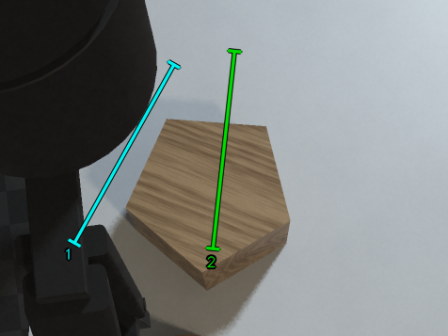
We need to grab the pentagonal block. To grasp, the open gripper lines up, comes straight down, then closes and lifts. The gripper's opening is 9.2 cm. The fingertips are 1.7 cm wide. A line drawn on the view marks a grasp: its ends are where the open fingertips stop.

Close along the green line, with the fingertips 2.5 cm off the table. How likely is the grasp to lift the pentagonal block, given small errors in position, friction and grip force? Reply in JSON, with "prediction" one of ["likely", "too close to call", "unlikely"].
{"prediction": "unlikely"}
